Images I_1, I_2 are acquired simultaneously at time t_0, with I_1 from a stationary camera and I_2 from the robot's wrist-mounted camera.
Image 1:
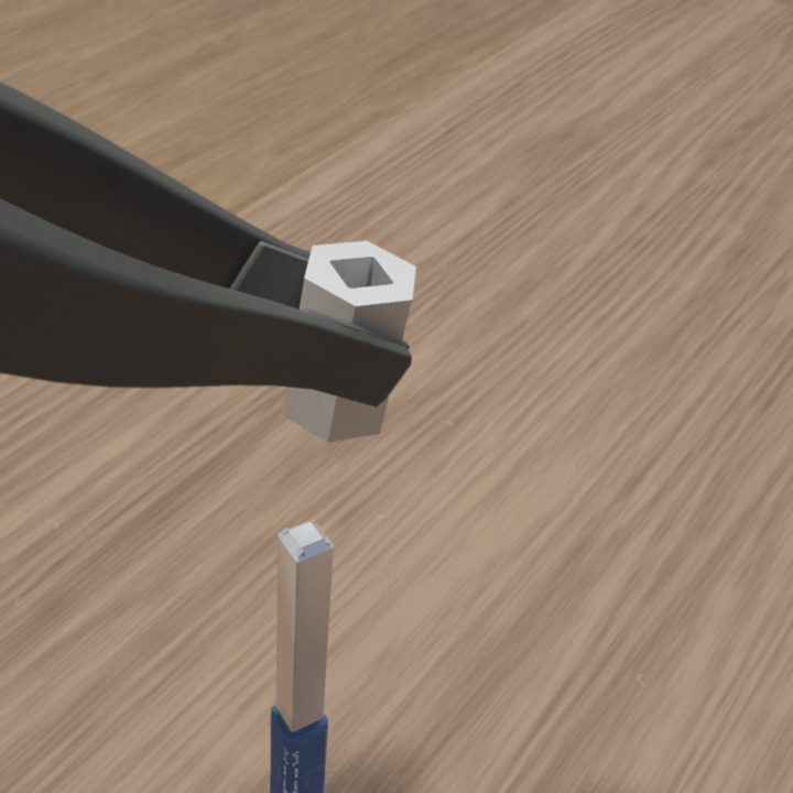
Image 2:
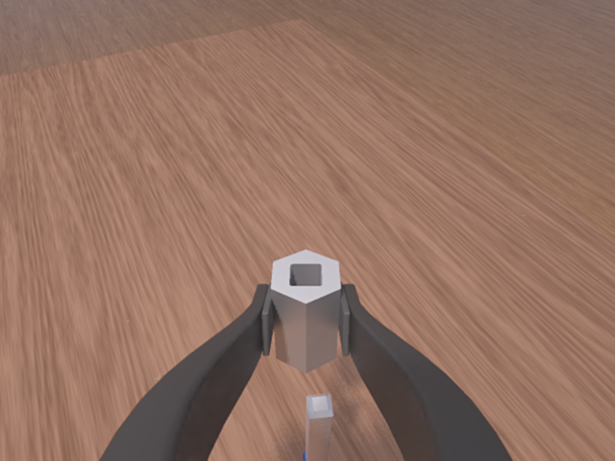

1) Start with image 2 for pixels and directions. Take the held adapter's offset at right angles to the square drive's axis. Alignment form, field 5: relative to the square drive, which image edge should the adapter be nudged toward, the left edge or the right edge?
Right edge
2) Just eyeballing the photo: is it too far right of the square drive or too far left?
It's too far left.
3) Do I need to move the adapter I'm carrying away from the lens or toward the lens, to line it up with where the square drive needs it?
I need to move it toward the lens.
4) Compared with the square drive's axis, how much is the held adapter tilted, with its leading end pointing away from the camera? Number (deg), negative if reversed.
-8
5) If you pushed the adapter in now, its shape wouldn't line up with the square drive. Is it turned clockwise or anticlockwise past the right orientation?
It's turned clockwise past it.
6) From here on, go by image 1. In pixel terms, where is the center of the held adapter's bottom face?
[333, 407]
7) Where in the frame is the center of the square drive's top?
[305, 534]
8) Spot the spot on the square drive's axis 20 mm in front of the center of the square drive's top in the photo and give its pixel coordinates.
[308, 471]
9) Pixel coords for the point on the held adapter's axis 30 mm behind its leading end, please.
[358, 288]
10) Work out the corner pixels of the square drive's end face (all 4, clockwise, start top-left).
[282, 529], [312, 516], [329, 540], [298, 552]
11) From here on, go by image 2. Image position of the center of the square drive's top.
[320, 403]
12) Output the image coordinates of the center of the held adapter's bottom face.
[306, 344]
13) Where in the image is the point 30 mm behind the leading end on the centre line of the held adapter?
[305, 283]
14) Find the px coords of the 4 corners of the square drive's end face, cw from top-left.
[309, 394], [328, 392], [331, 412], [311, 414]
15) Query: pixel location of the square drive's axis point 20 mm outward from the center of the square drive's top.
[321, 379]
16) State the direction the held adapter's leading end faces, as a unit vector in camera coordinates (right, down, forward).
[0.00, 0.79, 0.62]
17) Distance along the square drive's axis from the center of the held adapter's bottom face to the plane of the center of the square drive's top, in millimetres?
30.6 mm
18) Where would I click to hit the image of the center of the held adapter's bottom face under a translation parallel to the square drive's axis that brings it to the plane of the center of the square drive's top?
[305, 384]
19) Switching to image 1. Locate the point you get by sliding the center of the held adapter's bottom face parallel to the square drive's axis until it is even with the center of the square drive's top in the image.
[328, 507]
